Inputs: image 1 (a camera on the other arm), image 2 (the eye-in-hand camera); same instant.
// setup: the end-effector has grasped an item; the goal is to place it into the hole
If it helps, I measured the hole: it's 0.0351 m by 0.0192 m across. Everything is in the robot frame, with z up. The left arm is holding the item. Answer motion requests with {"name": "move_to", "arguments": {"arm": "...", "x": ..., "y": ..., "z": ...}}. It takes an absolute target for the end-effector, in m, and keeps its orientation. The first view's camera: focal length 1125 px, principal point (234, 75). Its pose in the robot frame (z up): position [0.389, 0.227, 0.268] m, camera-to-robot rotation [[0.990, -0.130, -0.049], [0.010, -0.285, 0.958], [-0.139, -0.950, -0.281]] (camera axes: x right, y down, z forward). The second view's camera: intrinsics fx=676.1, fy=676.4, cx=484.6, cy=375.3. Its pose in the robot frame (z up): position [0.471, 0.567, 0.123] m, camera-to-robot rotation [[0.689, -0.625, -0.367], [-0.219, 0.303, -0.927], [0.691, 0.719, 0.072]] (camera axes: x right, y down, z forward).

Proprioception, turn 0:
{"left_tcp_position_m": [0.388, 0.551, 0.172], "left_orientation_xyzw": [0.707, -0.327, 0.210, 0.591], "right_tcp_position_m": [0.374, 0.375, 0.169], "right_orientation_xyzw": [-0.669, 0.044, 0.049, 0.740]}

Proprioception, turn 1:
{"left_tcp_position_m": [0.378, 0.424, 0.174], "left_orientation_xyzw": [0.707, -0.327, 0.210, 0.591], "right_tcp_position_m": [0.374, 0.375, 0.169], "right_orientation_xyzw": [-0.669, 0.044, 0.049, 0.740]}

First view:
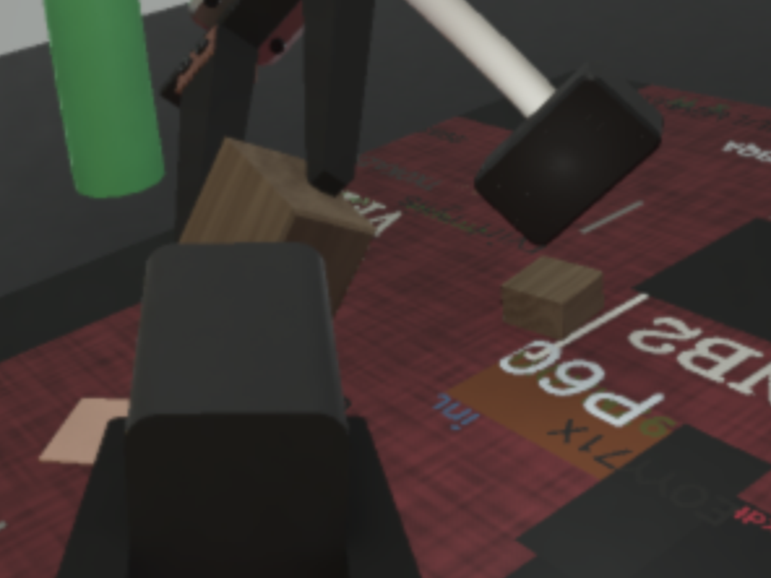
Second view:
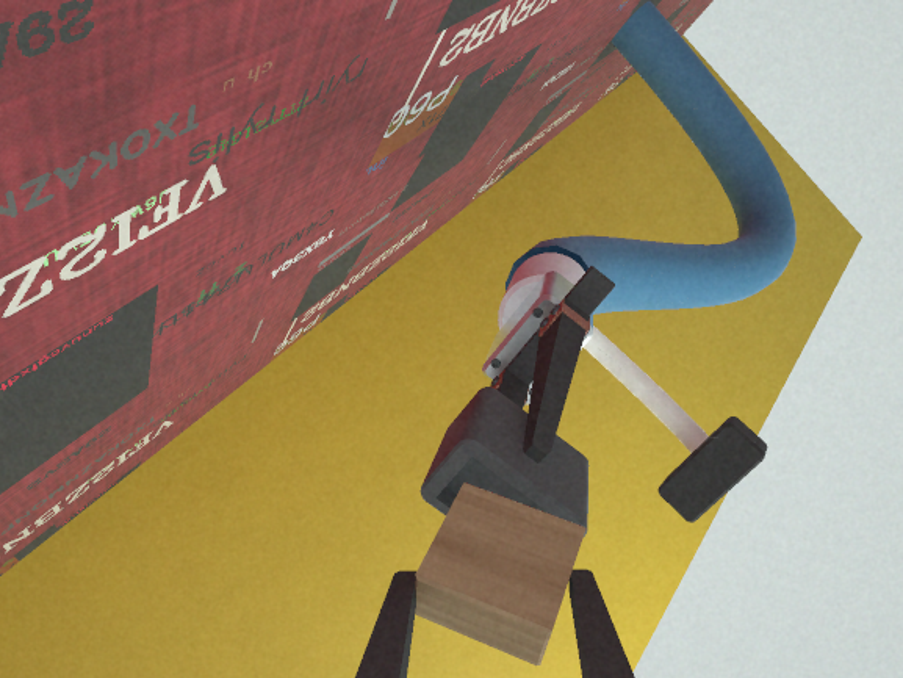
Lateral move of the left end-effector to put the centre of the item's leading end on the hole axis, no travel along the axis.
{"name": "move_to", "arguments": {"arm": "left", "x": 0.367, "y": 0.424, "z": 0.174}}

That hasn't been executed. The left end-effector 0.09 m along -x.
{"name": "move_to", "arguments": {"arm": "left", "x": 0.288, "y": 0.424, "z": 0.174}}

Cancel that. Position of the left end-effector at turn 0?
[0.388, 0.551, 0.172]
